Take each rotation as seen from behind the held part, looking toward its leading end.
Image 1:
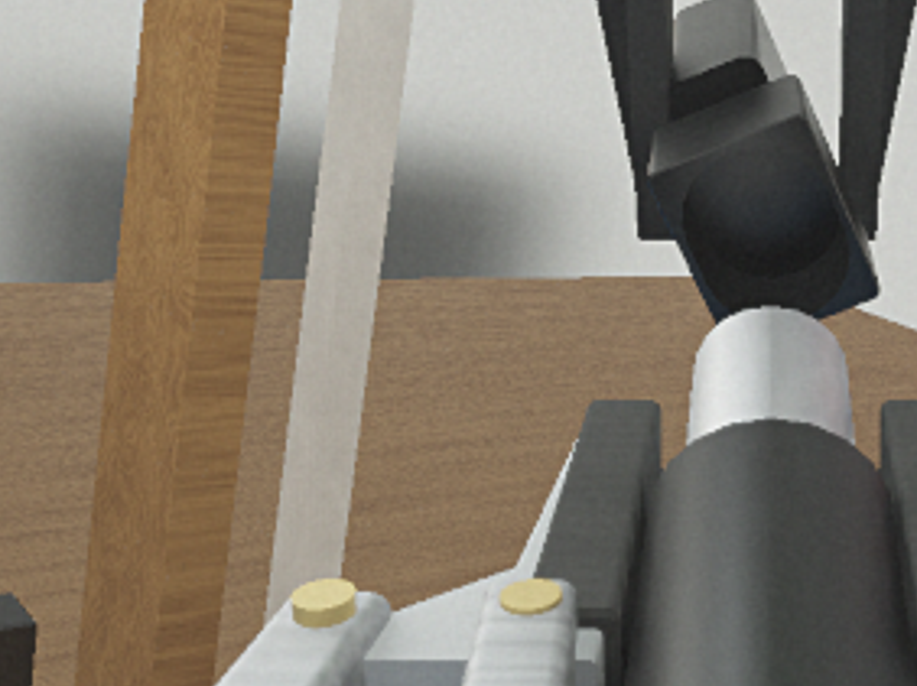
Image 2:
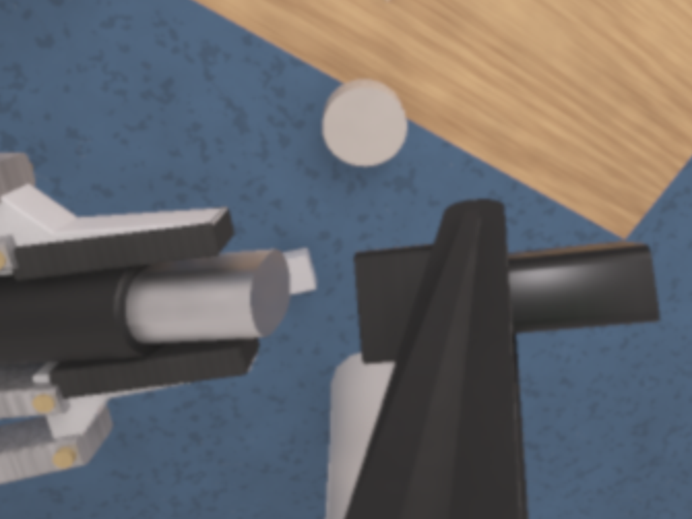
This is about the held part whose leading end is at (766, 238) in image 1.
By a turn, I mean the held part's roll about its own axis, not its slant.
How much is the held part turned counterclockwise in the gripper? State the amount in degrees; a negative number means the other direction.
-23
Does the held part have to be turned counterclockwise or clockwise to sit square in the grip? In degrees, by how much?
Counterclockwise, 23°
